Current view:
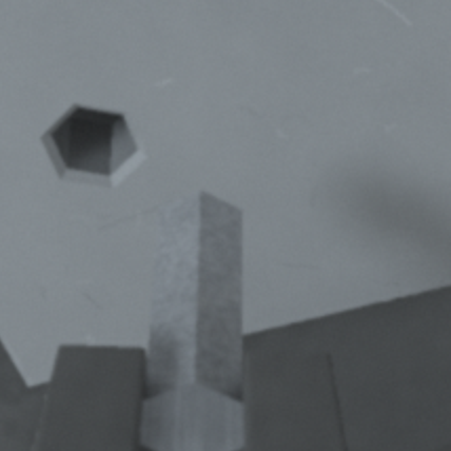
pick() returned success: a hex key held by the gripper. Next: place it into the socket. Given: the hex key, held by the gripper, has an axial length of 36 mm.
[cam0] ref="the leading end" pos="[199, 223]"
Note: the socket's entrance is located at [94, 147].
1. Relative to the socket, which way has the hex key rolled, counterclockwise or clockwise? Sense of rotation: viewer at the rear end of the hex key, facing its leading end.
Clockwise
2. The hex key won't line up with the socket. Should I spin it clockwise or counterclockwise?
Spin it 19° counterclockwise.
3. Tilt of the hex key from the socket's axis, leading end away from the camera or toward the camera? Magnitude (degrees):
0 degrees
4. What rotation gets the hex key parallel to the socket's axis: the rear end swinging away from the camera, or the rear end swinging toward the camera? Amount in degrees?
0 degrees
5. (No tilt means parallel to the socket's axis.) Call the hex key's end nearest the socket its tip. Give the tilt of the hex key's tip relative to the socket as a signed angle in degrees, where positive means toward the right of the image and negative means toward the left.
+2°
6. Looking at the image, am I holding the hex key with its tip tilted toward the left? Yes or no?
No
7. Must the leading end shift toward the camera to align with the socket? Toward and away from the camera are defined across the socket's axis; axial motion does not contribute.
No
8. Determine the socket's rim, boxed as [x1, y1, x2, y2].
[51, 112, 136, 180]
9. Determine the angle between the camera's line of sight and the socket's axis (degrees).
36
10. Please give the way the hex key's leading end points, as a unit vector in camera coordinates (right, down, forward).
[-0.02, -0.70, 0.72]
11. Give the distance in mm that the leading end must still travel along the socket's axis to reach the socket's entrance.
20 mm
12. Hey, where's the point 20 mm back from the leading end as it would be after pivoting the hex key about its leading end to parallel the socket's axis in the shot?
[203, 366]
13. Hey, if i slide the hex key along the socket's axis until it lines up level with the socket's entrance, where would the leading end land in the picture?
[197, 110]
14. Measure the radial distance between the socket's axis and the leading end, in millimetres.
12
